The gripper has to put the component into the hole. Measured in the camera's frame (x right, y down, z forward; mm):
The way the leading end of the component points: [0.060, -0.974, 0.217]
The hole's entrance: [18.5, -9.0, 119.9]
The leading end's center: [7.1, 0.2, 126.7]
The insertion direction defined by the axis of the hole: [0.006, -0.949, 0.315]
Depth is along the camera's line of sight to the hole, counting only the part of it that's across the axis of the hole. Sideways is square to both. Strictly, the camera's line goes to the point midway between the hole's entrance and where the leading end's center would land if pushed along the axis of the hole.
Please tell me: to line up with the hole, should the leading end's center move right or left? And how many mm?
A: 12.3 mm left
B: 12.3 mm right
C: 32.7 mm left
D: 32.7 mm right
B

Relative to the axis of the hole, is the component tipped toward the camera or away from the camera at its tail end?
Away

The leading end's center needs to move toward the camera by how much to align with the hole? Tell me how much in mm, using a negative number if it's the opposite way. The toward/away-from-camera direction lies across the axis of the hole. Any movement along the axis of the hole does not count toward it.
8.1

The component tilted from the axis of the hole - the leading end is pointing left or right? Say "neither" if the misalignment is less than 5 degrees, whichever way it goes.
neither
